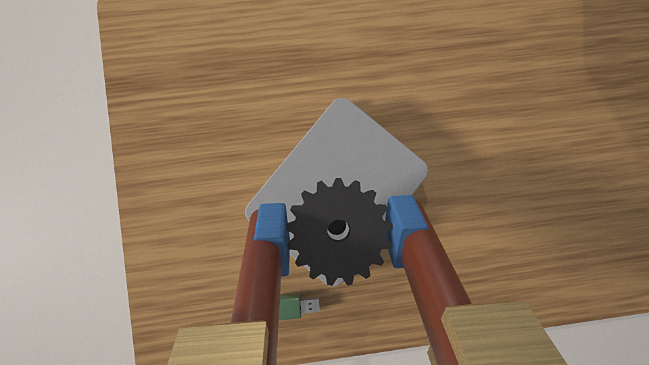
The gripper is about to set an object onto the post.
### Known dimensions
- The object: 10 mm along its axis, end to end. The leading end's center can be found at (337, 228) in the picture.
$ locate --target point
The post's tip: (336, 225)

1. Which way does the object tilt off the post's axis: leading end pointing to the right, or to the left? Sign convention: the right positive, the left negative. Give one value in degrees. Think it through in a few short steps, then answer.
Leading end at (337, 228)
10 mm back along its center line: (339, 231)
If it were straight, that would be at (339, 231)
The difference has a component of 0.6 px to the left
At about 2.43 px/mm, that's 0.6 / 2.43 = 0.2 mm
Its tail end leans asin(0.2 / 10) = 1° that way, so its leading end points to the right
So: 1
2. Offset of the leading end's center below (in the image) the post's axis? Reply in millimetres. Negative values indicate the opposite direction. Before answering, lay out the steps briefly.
Leading end at (337, 228), post at (336, 225)
Gap along the axis ≈ 7.2 mm
Pushed straight on, it lands at (336, 226)
Its miss has a component of 1.7 px toward the bottom of the picture
Scale that way ≈ 2.14 px/mm
Offset = 1.7 / 2.14 = 0.8 mm
So: 0.8
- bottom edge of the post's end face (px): (336, 235)
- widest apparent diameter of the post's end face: 20 px
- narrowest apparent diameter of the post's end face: 19 px
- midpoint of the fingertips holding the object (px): (337, 219)
